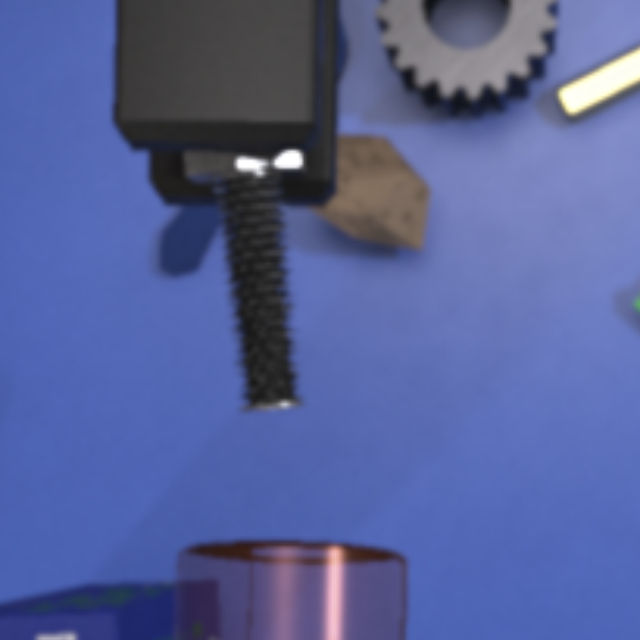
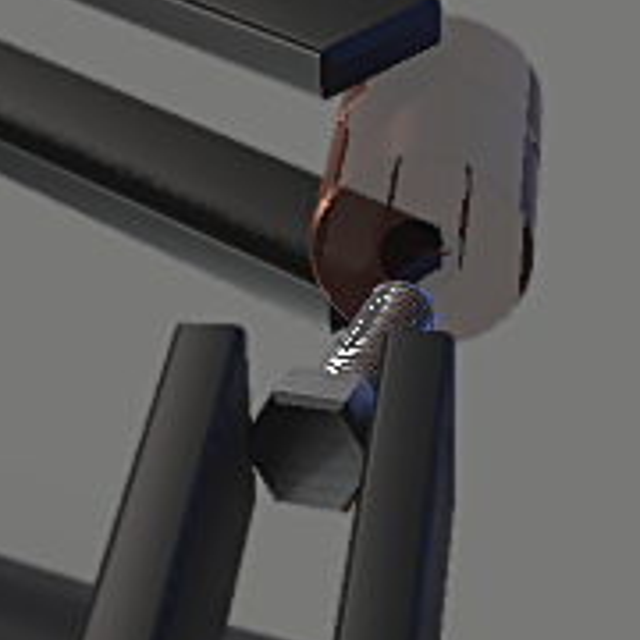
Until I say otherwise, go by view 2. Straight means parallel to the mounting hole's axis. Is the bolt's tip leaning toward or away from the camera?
It's leaning away from the camera.

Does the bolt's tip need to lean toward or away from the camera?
It needs to lean toward the camera.

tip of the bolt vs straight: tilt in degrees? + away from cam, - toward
+5°

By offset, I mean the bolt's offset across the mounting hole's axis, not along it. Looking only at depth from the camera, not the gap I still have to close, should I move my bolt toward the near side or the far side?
Toward the far side.

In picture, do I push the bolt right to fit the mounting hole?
Yes

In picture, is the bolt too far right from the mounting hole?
No

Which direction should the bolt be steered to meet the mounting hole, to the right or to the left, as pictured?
It should be steered to the right.

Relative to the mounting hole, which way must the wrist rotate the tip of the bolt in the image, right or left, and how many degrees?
Left, 12 degrees
